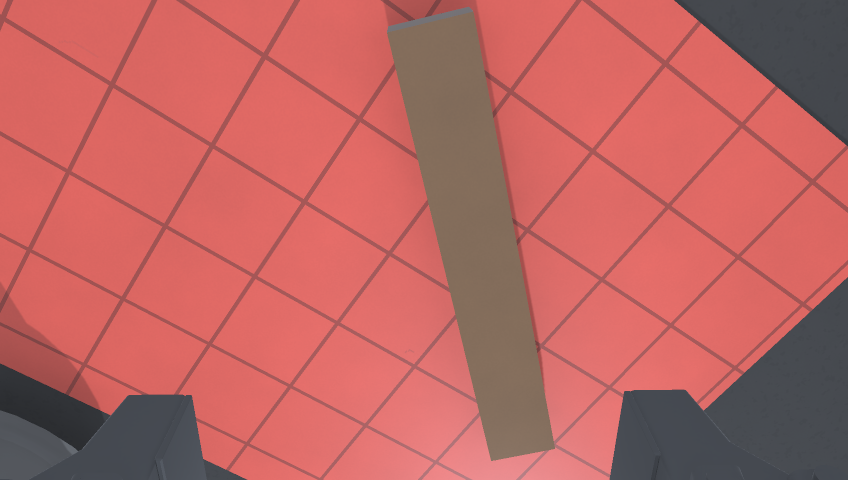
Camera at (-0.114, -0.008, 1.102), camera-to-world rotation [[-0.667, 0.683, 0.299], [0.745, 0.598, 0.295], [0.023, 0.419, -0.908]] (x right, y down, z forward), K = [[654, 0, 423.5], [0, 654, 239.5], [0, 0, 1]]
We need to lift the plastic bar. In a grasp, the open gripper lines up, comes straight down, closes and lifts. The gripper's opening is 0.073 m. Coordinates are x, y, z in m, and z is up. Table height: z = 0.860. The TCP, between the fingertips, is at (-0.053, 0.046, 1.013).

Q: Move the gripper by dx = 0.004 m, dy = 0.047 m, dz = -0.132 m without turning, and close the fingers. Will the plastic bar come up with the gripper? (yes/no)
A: no

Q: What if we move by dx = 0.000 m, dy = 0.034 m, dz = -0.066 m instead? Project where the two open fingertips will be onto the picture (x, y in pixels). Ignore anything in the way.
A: (370, 342) and (626, 340)
